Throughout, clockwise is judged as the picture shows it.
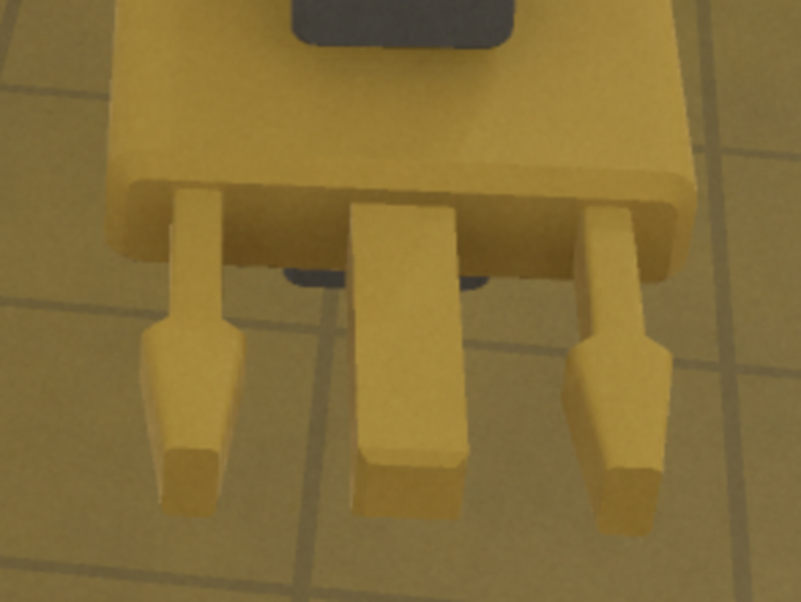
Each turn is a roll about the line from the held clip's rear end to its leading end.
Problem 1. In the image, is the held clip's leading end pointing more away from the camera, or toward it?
Toward
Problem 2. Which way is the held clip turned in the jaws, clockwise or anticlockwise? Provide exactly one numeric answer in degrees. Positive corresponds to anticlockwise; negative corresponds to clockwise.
-2
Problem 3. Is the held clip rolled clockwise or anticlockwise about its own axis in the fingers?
Clockwise
